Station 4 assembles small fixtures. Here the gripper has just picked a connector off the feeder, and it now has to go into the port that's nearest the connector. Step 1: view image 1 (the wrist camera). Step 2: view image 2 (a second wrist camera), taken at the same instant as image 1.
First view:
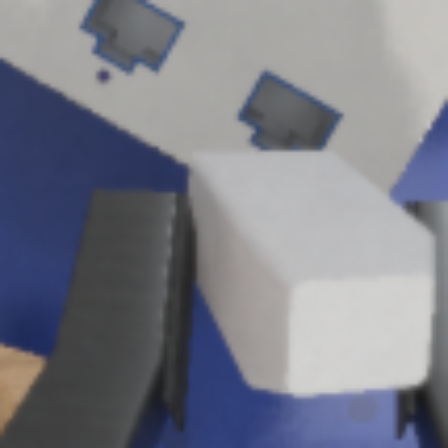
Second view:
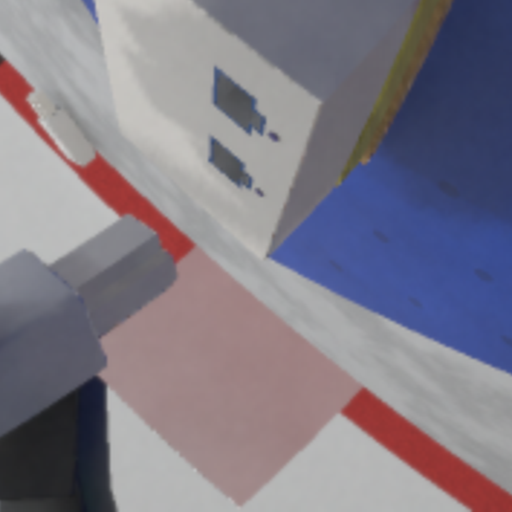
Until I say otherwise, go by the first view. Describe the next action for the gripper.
Tilt the connector's rear end 13° left and 4° toward the top of the picture, pivoting on its tip. Turn it 29° clockwise, as seen from its rear end. Move the connector 7 mm right and 4 mm toward the top of the picture. Then guide it straight in.
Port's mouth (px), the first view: (289, 116)
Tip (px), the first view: (236, 177)
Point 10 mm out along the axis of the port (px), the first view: (291, 126)
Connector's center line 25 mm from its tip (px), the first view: (284, 238)
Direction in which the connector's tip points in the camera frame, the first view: [-0.28, -0.20, 0.94]
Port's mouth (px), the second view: (233, 102)
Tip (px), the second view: (151, 249)
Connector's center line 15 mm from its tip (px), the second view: (67, 307)
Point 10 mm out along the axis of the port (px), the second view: (187, 145)
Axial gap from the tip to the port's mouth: 24 mm
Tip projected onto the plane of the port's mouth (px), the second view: (266, 141)
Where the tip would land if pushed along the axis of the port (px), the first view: (241, 145)
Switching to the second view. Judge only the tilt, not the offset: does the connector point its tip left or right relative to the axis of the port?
Right
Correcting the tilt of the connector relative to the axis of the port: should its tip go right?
No
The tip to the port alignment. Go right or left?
Left
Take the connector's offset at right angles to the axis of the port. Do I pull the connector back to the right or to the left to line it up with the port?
left
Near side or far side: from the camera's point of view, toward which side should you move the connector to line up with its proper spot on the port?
Near side
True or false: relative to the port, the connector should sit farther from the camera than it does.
False
